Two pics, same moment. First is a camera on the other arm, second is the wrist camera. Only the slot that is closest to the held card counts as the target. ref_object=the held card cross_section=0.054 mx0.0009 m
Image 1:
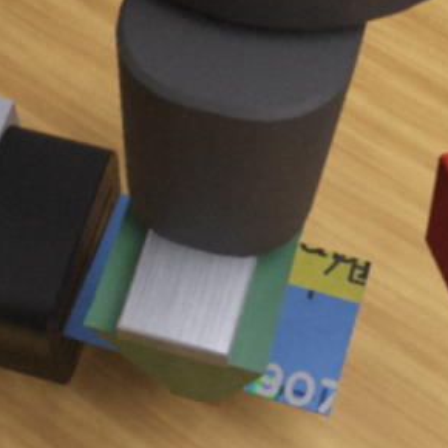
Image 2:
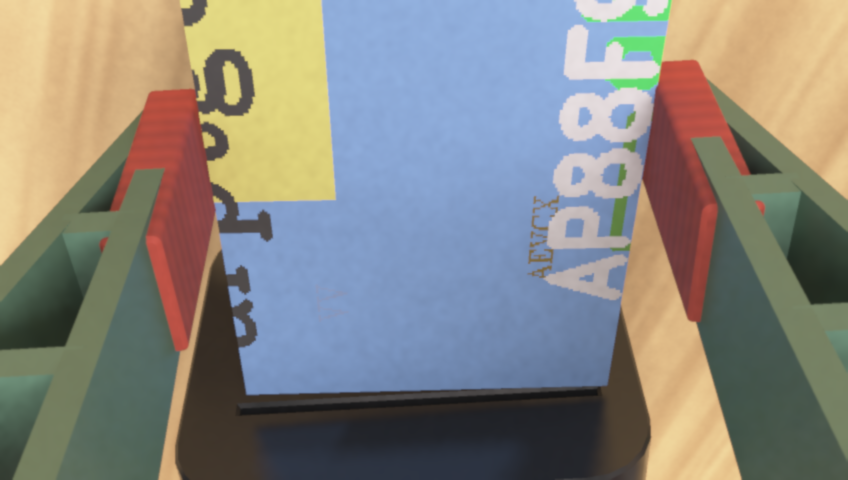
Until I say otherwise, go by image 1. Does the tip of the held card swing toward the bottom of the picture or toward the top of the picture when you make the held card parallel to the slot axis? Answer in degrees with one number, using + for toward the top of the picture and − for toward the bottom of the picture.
-1.4

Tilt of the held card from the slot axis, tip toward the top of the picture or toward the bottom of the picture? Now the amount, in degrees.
1.4 degrees up

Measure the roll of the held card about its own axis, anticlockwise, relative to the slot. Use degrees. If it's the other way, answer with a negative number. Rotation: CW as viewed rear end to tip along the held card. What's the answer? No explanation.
0.0

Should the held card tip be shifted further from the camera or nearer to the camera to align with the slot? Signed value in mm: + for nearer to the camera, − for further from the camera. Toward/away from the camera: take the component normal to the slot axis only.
-1

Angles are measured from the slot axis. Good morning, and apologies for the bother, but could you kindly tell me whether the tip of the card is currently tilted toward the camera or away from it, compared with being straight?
Away

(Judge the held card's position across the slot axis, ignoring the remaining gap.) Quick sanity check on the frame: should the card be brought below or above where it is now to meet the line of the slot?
Above
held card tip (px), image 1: (92, 261)
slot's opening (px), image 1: (86, 256)
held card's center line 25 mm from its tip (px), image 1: (165, 282)
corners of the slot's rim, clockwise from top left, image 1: (110, 188), (111, 190), (60, 328), (60, 326)
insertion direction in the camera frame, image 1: [-0.96, -0.26, 0.12]
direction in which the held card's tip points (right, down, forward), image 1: [-0.94, -0.28, 0.17]
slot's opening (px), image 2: (418, 399)
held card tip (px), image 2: (427, 388)
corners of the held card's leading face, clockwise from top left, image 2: (256, 390), (596, 382), (597, 386), (256, 395)
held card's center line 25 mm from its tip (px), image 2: (427, 266)
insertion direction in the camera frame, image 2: [0.05, 0.78, 0.63]
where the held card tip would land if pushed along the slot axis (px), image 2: (428, 401)
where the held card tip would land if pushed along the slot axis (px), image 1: (84, 259)
